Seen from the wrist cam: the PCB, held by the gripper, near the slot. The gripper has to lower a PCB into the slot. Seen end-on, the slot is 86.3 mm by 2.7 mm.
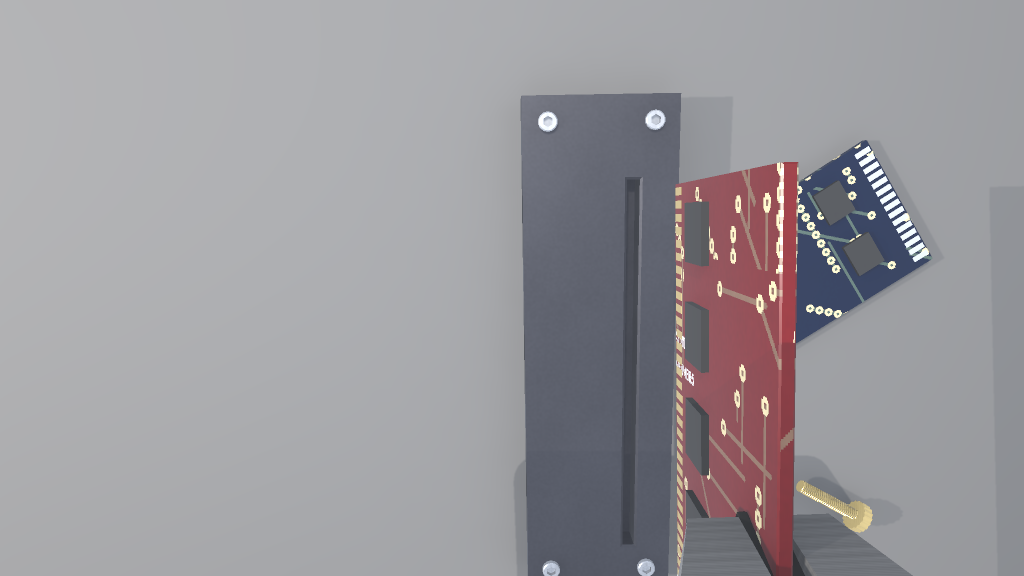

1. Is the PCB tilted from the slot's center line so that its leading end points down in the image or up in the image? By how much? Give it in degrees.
Down, 3.8 degrees

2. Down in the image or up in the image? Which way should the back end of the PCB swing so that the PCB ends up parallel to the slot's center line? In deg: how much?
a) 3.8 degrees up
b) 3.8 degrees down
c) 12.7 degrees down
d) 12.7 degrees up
b

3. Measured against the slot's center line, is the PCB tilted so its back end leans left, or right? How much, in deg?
Left, 1.6 degrees

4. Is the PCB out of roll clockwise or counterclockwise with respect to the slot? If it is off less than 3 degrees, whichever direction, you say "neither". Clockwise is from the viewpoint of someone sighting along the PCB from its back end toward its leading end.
neither

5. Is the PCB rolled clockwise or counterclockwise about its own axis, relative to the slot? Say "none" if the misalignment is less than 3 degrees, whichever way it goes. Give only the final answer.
none

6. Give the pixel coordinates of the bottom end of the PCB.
(681, 449)

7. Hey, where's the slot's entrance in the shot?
(631, 371)

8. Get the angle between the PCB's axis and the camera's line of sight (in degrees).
24.2 degrees

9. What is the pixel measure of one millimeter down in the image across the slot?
4.2

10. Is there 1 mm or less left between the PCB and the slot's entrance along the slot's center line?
No

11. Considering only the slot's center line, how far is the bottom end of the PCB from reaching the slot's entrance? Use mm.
42.2 mm

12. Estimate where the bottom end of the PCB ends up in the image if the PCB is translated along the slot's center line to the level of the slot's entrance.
(631, 370)
